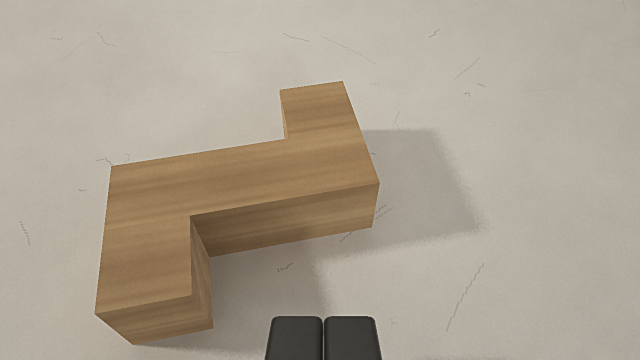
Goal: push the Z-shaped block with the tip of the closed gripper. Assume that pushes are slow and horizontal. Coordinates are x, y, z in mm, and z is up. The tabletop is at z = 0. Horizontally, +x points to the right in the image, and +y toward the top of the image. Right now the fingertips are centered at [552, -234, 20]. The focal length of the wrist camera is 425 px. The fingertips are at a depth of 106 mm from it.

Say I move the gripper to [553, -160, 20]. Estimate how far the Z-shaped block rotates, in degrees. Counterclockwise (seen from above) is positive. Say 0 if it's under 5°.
37
